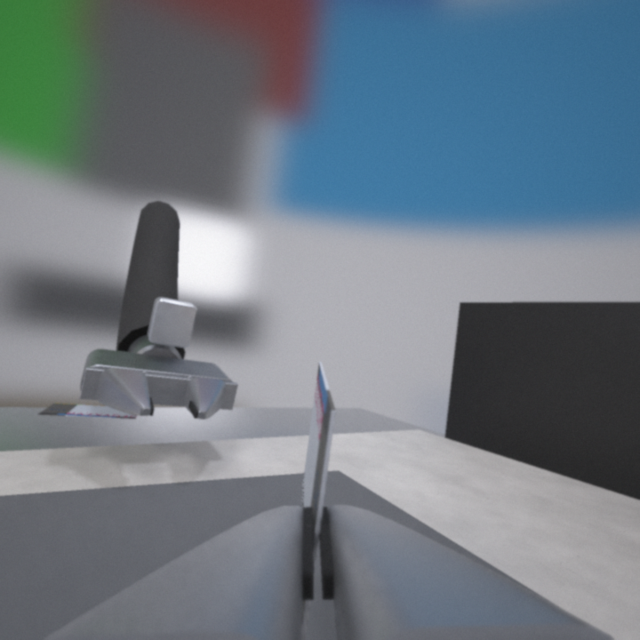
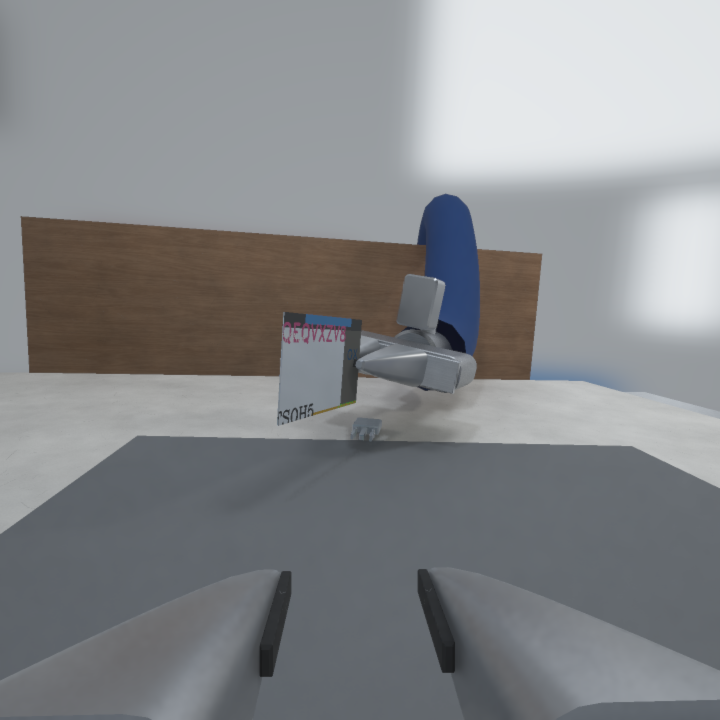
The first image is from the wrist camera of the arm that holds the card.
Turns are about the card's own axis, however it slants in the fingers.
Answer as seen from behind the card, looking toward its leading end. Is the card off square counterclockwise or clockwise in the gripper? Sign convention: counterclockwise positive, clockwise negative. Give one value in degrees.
-8
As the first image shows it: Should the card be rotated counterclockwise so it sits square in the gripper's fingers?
yes
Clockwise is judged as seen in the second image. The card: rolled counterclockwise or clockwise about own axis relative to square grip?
counterclockwise
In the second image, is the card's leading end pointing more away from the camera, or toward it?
toward
